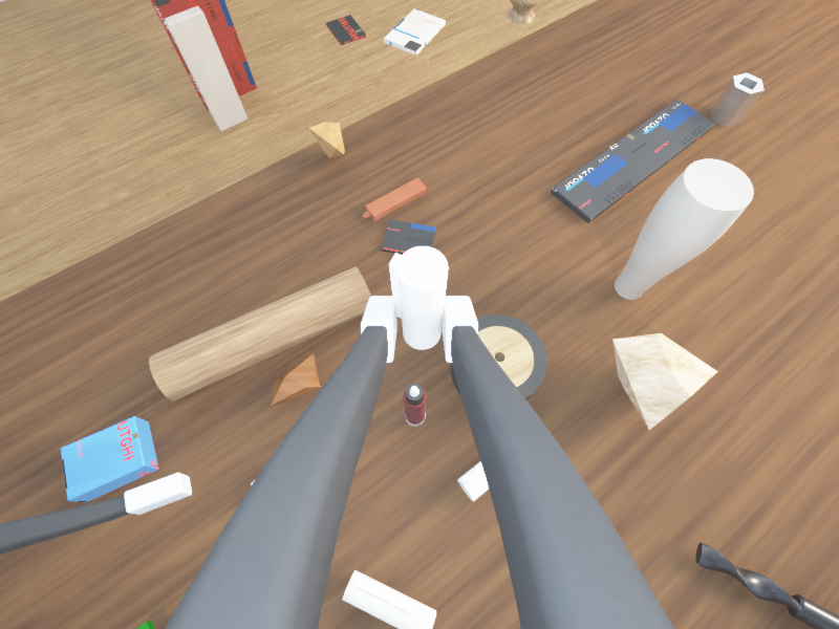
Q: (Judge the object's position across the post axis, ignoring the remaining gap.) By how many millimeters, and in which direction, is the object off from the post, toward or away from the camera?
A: 3.4 mm away from the camera
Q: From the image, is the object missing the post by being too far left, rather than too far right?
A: No
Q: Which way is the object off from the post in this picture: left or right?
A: right
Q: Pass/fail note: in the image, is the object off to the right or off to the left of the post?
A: Off to the right
